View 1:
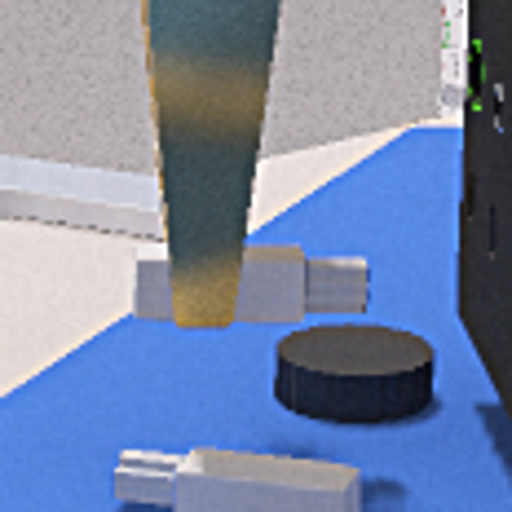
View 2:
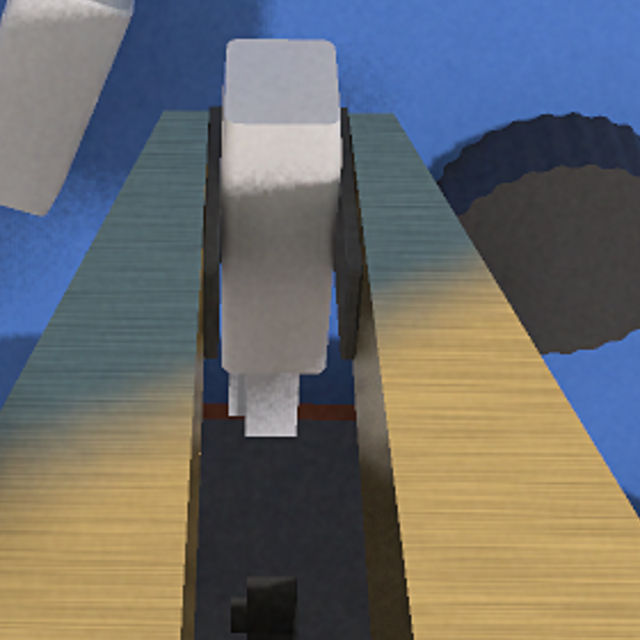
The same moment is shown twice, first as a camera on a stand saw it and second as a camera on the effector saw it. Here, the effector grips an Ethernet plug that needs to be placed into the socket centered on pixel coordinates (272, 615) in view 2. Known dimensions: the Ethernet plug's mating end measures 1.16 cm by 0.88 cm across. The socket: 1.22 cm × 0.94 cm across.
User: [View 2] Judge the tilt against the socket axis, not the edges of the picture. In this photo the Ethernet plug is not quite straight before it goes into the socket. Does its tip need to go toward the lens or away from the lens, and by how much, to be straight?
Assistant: Toward the lens, 2°

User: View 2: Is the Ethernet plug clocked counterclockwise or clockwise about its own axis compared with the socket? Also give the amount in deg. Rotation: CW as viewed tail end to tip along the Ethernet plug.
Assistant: 0°

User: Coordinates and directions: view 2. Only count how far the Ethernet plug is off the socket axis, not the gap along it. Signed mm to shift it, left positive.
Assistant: -1.4 mm

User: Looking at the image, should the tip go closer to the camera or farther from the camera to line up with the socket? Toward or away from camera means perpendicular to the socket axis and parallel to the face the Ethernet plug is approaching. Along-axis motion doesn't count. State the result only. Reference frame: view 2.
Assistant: closer

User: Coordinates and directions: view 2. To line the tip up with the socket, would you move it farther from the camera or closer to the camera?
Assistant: closer

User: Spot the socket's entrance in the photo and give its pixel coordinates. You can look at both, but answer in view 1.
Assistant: (492, 232)

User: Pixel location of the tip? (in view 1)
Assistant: (365, 286)

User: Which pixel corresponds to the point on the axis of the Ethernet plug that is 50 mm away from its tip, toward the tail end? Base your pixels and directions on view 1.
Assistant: (153, 281)

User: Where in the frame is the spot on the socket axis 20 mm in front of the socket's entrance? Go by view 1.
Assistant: (409, 232)

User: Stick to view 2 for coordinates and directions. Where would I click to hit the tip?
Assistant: (270, 402)

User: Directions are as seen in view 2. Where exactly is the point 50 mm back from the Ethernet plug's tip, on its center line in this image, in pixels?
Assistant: (280, 112)

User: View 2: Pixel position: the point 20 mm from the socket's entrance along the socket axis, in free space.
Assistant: (275, 530)

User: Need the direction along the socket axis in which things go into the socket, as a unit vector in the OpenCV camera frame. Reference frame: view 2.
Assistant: [-0.01, 0.79, 0.62]

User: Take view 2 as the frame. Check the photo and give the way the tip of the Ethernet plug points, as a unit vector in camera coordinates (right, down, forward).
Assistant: [-0.01, 0.77, 0.64]

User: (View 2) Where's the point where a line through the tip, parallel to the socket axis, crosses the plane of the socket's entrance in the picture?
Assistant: (265, 537)

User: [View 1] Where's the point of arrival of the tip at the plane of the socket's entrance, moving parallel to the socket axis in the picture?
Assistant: (490, 284)
